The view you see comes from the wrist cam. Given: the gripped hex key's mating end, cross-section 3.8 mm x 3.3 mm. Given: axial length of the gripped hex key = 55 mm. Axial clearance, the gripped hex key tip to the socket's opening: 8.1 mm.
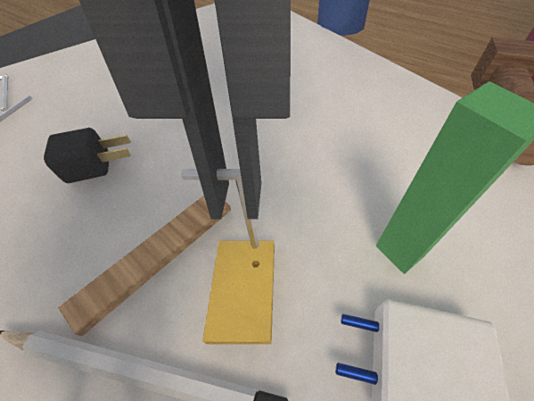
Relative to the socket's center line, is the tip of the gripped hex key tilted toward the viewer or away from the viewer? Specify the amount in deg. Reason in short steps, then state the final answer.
Tip at (255, 245)
50 mm back along its center line: (241, 180)
If it were straight, that would be at (241, 180)
The difference has a component of 0.0 px toward the viewer
At about 2.26 px/mm, that's 0.0 / 2.26 = 0.0 mm
Its top leans asin(0.0 / 50) = 0° that way
So: 0 degrees

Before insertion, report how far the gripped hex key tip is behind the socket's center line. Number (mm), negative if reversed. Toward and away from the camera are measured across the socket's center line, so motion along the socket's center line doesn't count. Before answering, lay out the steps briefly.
Tip at (255, 245), socket at (255, 264)
Gap along the axis ≈ 8.1 mm
Pushed straight in, it lands at (256, 253)
Its miss has a component of 10.4 px away from the viewer
Scale that way ≈ 1.85 px/mm
Offset = 10.4 / 1.85 = 5.6 mm
So: 5.6

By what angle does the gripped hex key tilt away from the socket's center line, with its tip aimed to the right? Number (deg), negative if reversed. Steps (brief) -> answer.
Tip at (255, 245)
50 mm back along its center line: (241, 180)
If it were straight, that would be at (241, 180)
The difference has a component of 0.0 px to the left
At about 2.97 px/mm, that's 0.0 / 2.97 = 0.0 mm
Its top leans asin(0.0 / 50) = 0° that way
So: 0

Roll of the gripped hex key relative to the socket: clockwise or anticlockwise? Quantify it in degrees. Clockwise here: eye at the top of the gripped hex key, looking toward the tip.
Unclear from this view: somewhere between 9 degrees clockwise and 23 degrees anticlockwise. I'd look again from closer, or from another side.
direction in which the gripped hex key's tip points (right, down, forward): [0.00, 0.59, 0.81]
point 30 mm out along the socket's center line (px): (248, 235)
